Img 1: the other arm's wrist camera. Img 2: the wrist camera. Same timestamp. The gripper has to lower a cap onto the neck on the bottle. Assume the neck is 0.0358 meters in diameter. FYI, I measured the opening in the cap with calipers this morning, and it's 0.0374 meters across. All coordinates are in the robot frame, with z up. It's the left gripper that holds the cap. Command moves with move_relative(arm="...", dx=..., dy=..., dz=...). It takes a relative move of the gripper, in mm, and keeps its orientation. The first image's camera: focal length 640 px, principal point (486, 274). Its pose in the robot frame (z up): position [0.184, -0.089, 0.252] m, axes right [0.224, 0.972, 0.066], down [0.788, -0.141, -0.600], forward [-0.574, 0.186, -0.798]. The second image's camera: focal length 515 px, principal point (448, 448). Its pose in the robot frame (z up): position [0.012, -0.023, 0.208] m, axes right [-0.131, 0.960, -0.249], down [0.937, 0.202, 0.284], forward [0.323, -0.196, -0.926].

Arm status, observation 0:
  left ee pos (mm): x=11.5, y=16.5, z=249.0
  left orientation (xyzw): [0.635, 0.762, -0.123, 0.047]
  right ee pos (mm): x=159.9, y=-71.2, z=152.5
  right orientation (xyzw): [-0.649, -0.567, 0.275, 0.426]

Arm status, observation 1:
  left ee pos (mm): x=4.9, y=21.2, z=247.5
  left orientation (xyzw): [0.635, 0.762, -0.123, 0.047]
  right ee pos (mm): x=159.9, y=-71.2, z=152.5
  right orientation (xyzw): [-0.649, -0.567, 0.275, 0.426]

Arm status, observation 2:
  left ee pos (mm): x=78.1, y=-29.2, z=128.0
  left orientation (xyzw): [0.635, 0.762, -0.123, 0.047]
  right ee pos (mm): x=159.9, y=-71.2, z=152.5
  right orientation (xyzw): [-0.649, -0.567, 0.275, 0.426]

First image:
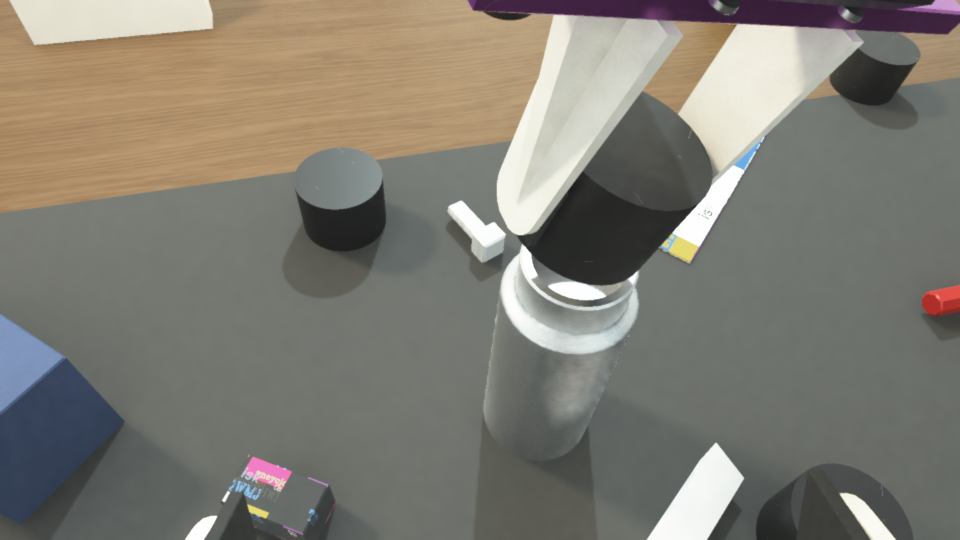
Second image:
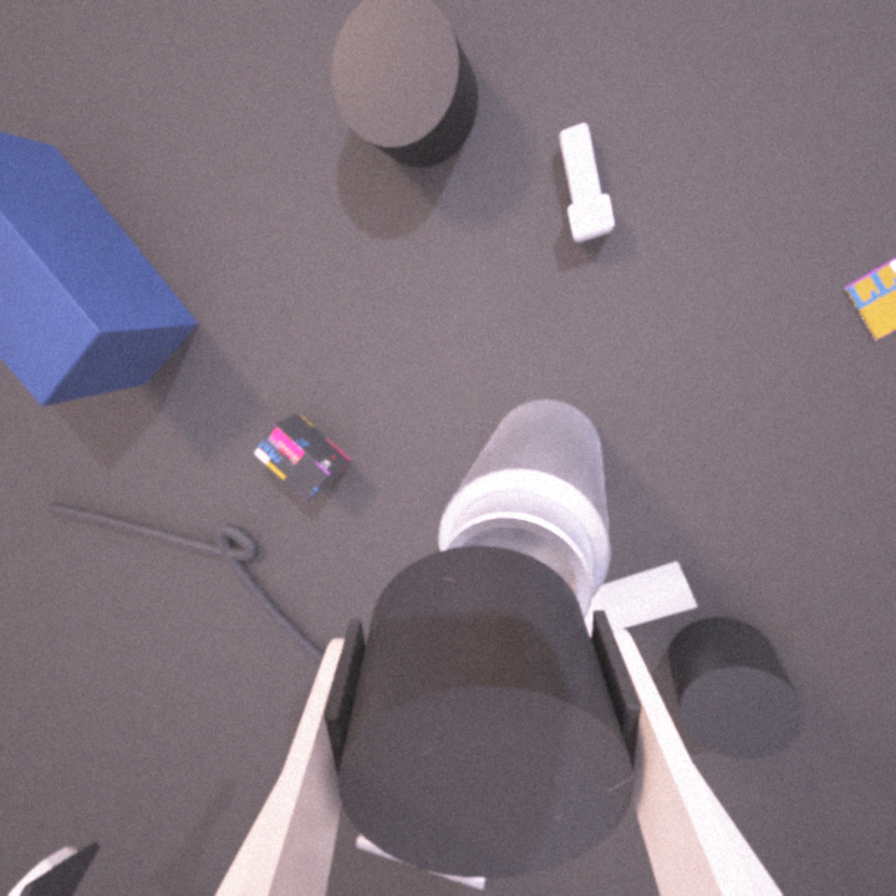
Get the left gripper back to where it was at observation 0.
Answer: move_relative(arm="left", dx=-66.6, dy=45.7, dz=121.0)
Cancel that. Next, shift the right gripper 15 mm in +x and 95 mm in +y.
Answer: move_relative(arm="right", dx=15.0, dy=95.0, dz=0.0)
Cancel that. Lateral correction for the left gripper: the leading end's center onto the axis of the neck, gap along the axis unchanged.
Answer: move_relative(arm="left", dx=-0.7, dy=4.3, dz=0.0)
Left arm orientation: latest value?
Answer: [0.635, 0.762, -0.123, 0.047]
